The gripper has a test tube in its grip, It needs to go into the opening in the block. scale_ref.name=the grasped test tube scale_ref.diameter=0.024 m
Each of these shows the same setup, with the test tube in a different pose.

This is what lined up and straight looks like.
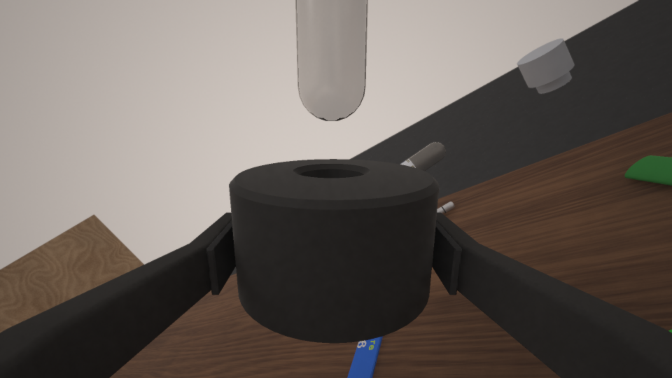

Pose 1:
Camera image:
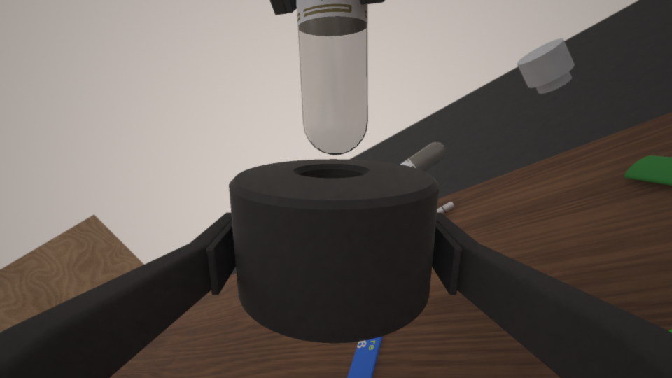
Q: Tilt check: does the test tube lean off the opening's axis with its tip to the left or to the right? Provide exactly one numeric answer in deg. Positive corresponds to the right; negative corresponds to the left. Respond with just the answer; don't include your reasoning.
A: 1.8
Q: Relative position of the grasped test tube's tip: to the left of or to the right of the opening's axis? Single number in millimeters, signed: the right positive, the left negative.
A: 1.7
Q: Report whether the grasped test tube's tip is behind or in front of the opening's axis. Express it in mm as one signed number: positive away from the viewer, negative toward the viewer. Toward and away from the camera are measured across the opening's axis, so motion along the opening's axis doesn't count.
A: 1.5
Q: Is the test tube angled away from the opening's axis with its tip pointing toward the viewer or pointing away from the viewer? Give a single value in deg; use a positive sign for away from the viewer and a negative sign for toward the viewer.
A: -0.9
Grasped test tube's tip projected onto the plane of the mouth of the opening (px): x=336, y=169
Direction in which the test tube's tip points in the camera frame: [0.03, 0.97, 0.24]
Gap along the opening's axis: 5.8 mm

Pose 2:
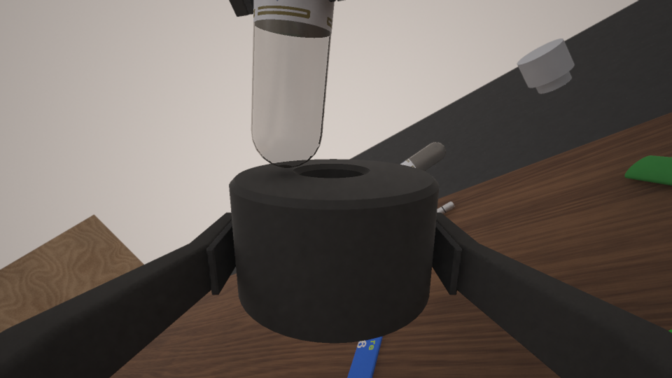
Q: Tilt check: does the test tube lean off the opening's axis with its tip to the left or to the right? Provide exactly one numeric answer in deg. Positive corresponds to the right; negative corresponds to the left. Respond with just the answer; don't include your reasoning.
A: -5.5
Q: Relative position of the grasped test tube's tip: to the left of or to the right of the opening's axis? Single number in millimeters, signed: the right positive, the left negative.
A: -16.9
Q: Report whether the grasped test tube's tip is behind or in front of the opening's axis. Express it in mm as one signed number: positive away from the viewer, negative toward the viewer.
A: -6.1
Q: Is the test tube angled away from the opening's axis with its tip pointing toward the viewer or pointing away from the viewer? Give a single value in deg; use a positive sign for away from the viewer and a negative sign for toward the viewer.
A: 2.8
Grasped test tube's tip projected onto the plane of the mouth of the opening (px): x=285, y=173
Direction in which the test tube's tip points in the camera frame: [-0.10, 0.95, 0.29]
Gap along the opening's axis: 2.7 mm

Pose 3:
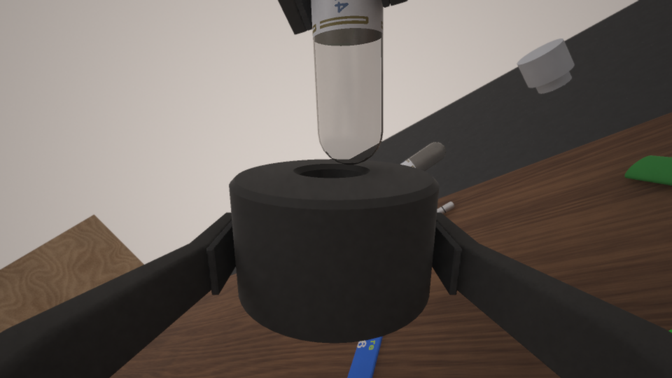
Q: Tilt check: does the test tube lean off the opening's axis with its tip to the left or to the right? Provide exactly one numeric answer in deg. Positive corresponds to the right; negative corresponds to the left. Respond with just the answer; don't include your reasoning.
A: 2.3
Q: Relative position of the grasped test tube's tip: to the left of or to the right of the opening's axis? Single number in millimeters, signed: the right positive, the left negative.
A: 7.3
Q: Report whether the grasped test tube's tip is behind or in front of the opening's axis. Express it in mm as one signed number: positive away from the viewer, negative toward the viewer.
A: 0.6
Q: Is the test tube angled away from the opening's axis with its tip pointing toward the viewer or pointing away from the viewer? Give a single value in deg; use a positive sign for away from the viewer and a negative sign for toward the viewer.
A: -1.0
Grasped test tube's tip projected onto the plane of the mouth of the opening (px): x=351, y=169
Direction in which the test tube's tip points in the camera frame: [0.04, 0.97, 0.23]
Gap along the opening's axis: 2.3 mm

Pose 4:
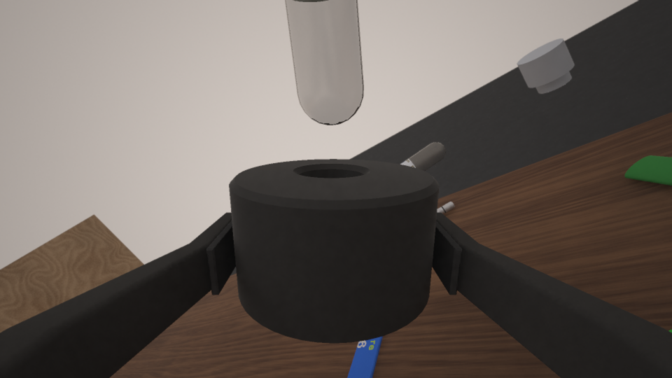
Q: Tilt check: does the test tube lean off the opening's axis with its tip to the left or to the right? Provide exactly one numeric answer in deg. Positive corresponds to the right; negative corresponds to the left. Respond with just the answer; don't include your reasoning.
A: 6.1
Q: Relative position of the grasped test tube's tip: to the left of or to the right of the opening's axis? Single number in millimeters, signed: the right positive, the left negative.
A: 0.8
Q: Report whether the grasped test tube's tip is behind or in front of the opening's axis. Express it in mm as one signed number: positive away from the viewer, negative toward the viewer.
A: 1.8
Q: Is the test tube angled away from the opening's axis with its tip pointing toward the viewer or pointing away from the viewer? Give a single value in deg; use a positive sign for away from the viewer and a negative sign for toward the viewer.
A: 1.9
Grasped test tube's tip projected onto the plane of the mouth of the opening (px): x=333, y=169
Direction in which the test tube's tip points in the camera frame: [0.11, 0.95, 0.28]
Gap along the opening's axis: 16.7 mm

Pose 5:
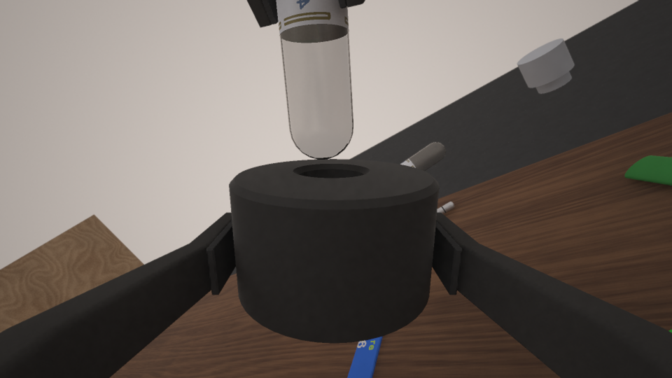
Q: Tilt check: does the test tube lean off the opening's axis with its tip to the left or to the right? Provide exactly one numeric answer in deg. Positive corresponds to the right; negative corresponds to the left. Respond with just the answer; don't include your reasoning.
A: 4.0
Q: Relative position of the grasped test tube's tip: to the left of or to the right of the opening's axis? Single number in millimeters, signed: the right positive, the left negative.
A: -2.9
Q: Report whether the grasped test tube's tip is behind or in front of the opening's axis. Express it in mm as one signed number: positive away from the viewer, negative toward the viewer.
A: 2.4
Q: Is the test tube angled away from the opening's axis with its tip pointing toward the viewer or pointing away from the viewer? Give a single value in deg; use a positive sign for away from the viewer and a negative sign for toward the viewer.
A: -1.2
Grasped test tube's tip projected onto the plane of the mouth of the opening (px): x=324, y=168
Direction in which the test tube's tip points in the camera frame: [0.07, 0.97, 0.23]
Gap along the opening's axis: 3.9 mm

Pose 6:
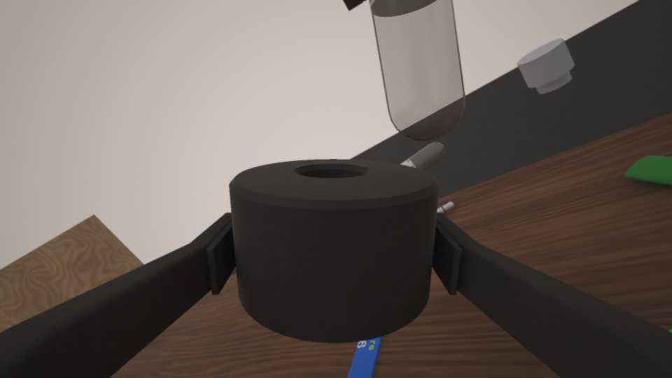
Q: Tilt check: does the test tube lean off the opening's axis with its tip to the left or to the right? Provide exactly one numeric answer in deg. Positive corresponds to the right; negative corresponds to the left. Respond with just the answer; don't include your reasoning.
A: 12.1
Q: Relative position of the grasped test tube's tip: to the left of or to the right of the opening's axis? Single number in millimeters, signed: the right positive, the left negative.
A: 34.0
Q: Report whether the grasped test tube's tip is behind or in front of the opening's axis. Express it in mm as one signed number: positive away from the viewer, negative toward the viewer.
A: -7.3
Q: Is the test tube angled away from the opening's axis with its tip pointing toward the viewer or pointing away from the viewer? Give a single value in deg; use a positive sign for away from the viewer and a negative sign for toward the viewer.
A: -4.2
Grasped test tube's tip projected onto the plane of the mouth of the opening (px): x=427, y=176
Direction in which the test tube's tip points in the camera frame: [0.20, 0.97, 0.15]
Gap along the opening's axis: 12.4 mm

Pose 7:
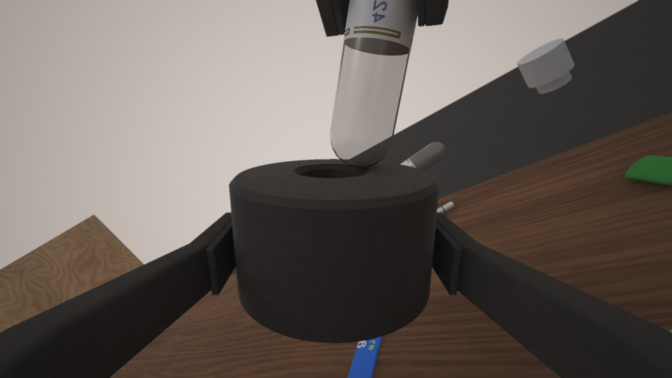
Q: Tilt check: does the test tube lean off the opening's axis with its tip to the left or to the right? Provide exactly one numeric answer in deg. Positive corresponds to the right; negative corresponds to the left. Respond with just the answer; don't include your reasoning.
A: -8.7
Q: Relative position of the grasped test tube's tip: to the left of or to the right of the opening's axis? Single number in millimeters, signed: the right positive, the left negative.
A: 9.3
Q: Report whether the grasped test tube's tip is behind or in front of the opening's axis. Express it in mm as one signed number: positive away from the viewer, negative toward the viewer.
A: 4.9
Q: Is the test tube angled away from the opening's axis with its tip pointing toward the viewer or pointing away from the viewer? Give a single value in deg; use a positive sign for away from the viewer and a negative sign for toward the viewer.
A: -1.1
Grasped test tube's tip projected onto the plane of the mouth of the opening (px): x=355, y=167
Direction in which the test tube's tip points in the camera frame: [-0.15, 0.96, 0.24]
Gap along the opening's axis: 0.5 mm
